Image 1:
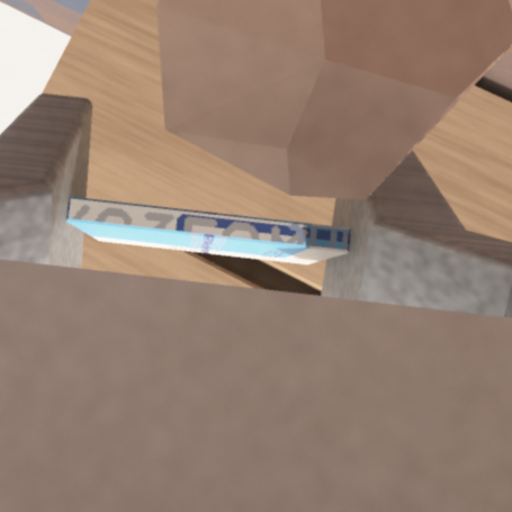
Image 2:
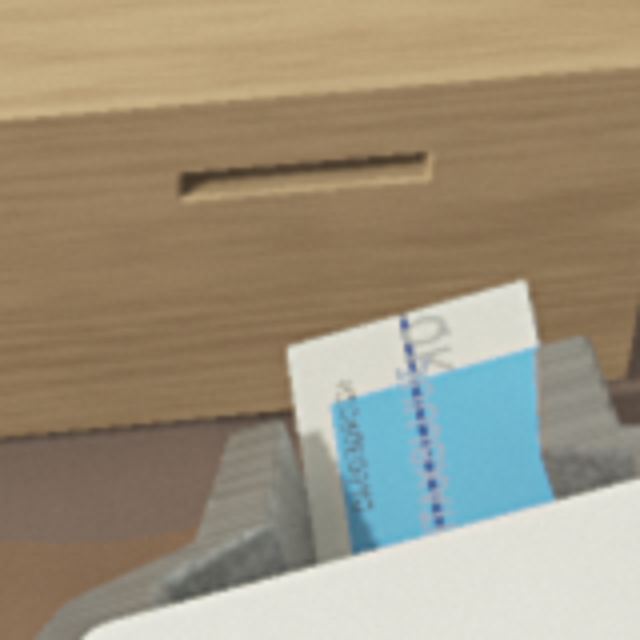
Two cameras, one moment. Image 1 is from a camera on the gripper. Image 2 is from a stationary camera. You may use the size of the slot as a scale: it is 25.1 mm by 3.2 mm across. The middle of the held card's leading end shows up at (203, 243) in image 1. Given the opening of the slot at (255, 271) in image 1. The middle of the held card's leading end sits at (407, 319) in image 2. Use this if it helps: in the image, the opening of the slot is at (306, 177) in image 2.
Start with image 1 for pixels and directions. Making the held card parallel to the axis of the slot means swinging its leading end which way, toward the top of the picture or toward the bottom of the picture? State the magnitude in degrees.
up, 1 deg

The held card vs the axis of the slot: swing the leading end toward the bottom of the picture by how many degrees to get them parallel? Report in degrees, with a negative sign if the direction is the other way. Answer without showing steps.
-1

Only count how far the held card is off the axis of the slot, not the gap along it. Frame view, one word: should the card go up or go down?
down

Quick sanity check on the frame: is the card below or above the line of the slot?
Above

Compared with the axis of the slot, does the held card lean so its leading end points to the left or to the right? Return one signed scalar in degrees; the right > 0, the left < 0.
-4

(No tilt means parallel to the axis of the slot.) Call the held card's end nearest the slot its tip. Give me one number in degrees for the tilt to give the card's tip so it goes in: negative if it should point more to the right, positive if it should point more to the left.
-4°

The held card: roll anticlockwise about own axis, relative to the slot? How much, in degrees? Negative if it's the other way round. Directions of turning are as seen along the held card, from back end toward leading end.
20

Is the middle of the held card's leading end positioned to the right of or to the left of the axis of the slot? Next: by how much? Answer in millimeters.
left, 5.7 mm

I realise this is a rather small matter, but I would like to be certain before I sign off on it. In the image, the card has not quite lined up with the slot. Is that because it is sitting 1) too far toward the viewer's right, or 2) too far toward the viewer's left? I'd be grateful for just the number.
2
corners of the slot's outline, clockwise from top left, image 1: (177, 217), (346, 303), (336, 325), (166, 239)
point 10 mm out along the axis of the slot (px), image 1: (254, 270)
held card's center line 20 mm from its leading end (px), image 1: (206, 232)
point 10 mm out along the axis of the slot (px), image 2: (323, 247)
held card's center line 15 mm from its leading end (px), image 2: (429, 441)
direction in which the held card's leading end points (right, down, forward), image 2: [-0.09, -0.74, 0.67]
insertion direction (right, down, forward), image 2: [-0.15, -0.70, 0.70]
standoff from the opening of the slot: 20.5 mm
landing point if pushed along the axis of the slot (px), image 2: (368, 172)
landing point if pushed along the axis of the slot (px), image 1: (213, 248)
